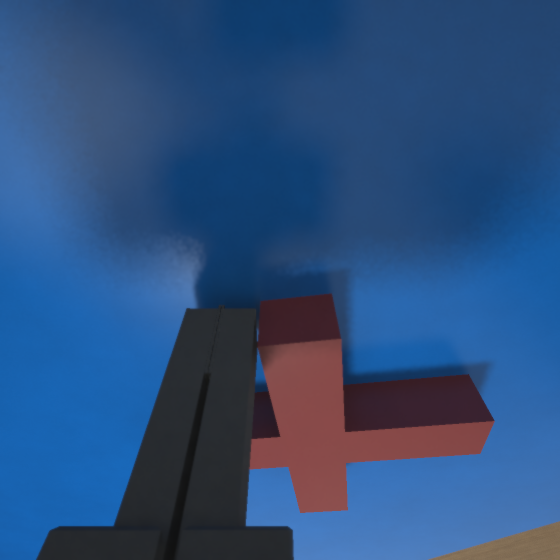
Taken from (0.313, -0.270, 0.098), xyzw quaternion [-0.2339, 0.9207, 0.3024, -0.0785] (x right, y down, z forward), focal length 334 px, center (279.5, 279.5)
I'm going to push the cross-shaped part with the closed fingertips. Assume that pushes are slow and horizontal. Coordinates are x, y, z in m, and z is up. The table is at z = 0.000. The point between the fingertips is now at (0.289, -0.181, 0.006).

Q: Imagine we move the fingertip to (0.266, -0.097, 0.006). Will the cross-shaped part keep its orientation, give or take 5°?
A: No

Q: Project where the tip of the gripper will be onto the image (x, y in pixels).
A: (203, 440)

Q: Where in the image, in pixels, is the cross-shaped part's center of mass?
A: (312, 426)

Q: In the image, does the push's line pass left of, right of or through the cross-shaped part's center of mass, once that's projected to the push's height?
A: Left of it
